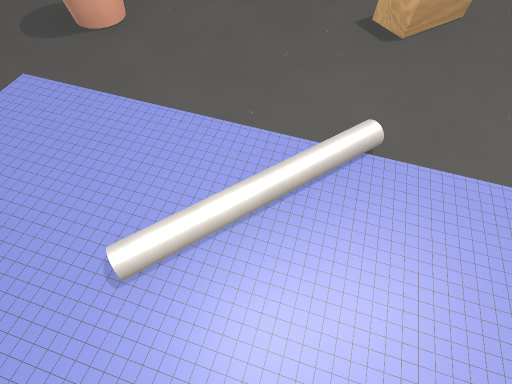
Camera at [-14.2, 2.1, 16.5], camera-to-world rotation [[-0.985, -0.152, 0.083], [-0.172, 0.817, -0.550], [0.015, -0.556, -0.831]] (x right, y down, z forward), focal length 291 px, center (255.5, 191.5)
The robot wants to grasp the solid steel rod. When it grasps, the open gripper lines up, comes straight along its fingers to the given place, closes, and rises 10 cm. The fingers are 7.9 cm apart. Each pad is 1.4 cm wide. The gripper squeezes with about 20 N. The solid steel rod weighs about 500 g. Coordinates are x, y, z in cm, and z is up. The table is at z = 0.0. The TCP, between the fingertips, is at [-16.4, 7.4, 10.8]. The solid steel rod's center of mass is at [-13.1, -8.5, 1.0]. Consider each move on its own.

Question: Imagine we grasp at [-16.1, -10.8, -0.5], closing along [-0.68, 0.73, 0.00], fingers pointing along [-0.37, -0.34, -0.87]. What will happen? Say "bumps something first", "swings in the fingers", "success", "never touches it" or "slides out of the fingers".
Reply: bumps something first

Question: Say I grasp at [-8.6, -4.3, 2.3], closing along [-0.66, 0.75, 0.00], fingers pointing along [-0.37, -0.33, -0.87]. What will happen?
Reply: It slips out as the fingers close.

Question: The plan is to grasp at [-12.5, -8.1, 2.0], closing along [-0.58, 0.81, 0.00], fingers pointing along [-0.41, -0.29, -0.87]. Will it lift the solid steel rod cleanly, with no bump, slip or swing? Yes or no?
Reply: No

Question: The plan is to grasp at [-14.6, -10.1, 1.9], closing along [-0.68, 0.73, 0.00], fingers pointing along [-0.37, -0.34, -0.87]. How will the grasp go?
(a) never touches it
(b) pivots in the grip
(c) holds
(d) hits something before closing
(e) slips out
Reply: e

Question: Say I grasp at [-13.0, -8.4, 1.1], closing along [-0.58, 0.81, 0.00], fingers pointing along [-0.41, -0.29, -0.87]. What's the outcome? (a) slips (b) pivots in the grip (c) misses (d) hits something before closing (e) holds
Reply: e

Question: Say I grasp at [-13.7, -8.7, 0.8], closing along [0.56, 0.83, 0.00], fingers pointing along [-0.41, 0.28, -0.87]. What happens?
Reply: A finger hits the solid steel rod on the way in.

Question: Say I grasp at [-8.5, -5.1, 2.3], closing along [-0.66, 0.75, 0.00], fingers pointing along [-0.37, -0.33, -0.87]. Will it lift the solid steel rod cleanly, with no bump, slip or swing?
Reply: No.
